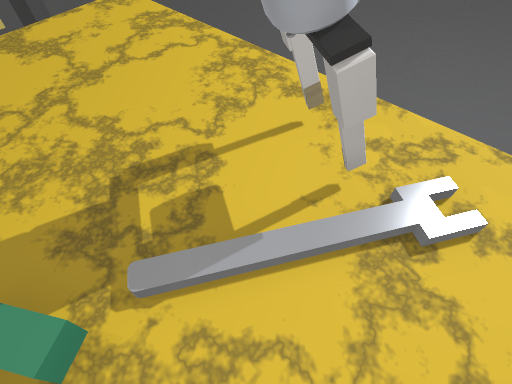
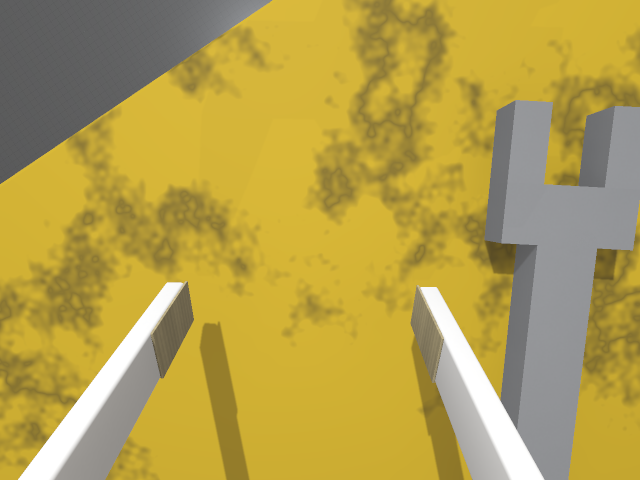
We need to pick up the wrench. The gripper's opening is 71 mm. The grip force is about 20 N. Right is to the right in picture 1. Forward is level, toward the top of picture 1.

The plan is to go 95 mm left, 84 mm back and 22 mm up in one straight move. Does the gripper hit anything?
No.
